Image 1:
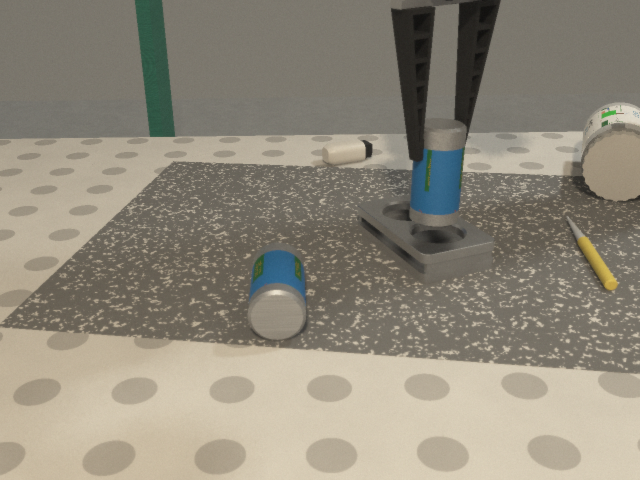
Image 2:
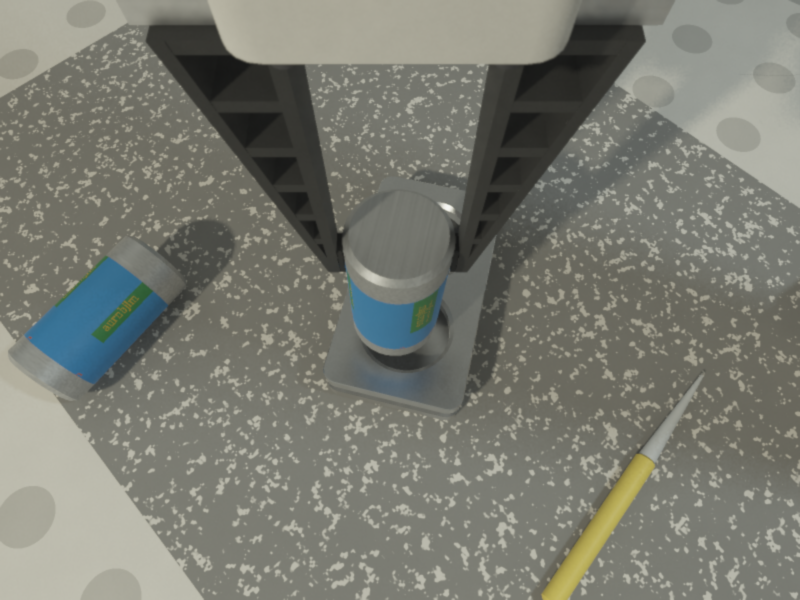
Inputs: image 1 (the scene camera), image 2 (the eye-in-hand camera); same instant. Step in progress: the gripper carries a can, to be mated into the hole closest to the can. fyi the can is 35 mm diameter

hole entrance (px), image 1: (437, 231)
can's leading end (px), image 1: (433, 219)
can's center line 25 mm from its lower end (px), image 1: (436, 187)
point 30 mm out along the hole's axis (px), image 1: (440, 193)
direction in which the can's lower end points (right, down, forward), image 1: [-0.01, 0.92, 0.39]
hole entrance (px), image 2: (406, 326)
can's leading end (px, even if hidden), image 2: (394, 317)
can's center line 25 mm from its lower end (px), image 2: (395, 294)
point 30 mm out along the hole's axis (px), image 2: (407, 300)
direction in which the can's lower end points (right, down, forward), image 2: [-0.03, 0.40, 0.92]
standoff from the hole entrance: 10.6 mm
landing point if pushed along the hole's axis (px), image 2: (394, 326)
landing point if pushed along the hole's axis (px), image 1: (432, 233)
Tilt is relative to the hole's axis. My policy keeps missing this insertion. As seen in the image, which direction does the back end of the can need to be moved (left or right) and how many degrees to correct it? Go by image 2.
Left, 2 degrees
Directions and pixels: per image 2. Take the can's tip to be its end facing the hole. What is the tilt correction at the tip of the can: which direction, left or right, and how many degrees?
Right, 2°
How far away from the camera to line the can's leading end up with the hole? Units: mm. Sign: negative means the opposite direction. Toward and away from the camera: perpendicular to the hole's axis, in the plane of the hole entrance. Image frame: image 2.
-0.3
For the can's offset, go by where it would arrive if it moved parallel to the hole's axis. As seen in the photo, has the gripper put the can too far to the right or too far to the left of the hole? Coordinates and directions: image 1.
It has put it too far to the left.
